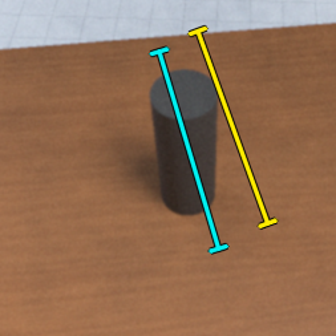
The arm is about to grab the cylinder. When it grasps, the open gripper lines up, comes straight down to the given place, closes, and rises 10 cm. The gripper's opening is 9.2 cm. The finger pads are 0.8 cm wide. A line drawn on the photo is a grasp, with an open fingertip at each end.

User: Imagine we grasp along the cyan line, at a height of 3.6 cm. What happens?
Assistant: It's held firmly, and lifts cleanly.
